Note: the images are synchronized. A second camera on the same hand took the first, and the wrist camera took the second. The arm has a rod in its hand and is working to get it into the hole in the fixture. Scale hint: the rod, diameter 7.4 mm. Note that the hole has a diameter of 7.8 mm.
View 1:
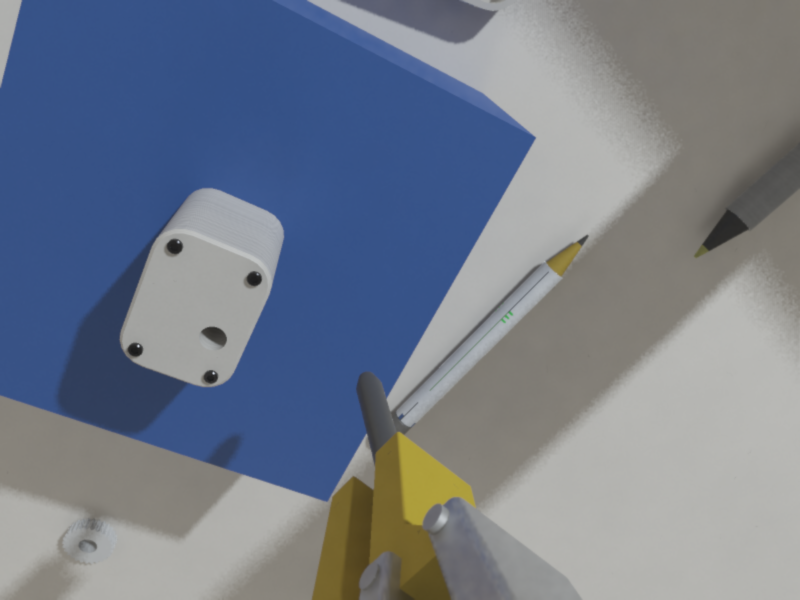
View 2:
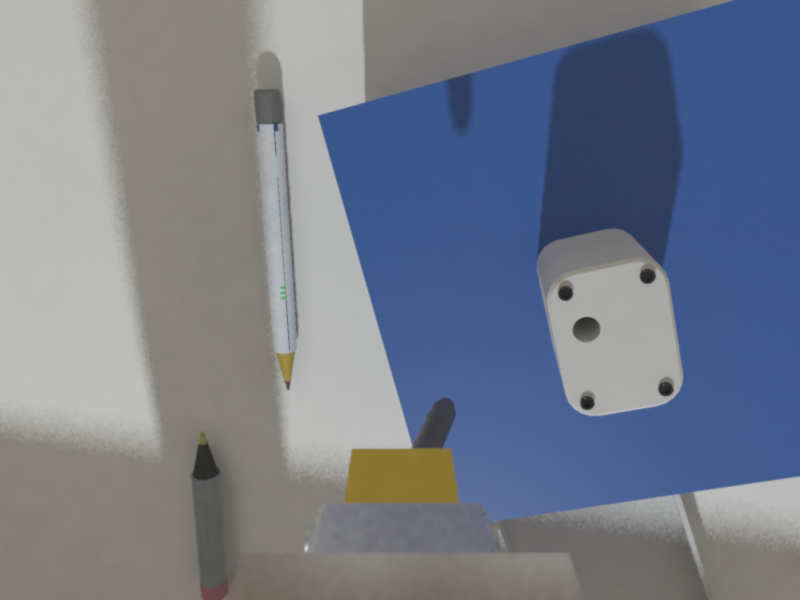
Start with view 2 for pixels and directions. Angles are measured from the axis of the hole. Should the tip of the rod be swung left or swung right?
It should be swung left.
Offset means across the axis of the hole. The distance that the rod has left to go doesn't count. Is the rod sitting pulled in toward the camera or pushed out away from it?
Pushed out away from the camera, 15 mm.
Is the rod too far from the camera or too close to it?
Too far from the camera, by 15 mm.
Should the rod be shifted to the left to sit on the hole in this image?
No
